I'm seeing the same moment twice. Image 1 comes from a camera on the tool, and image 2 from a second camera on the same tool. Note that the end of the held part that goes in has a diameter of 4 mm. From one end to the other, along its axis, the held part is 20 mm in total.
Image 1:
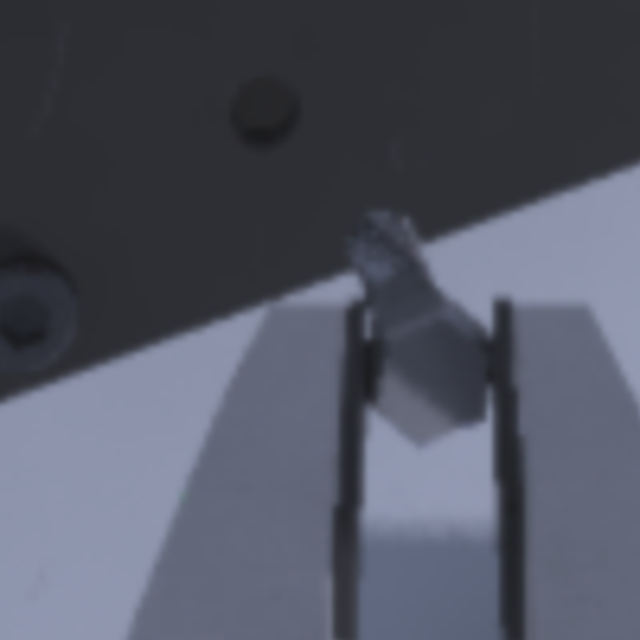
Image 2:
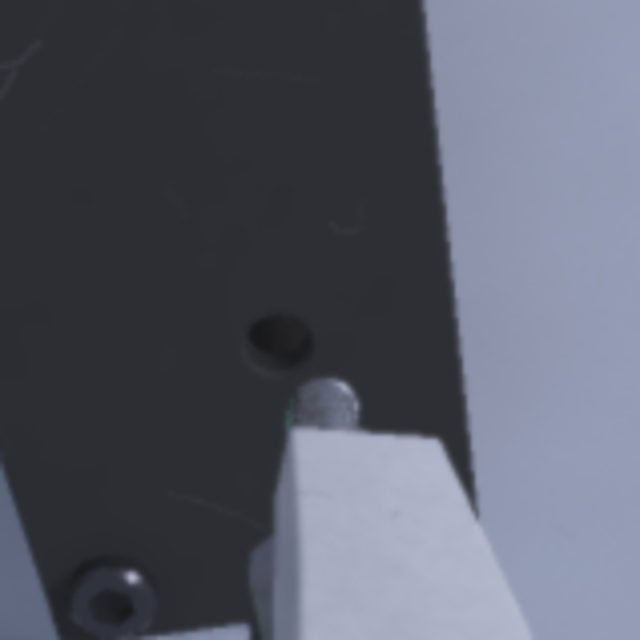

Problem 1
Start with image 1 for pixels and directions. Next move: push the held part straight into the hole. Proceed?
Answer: Not yet. Tilt the held part's tail end 5° left and 3° away from the camera, pivoting on its tip. Move the held part 6.7 mm left and 1.7 mm towards the camera. Then guide it straight in.
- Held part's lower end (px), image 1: (381, 242)
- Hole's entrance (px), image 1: (262, 111)
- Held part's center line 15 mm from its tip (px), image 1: (418, 340)
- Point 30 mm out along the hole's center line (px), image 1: (268, 309)
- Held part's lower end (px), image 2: (323, 409)
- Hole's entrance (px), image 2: (277, 346)
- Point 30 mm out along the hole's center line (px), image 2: (288, 624)
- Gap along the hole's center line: 18.9 mm
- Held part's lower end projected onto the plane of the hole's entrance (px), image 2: (311, 255)
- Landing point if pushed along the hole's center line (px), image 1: (365, 125)
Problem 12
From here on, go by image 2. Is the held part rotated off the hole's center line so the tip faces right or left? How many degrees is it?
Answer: 2° right
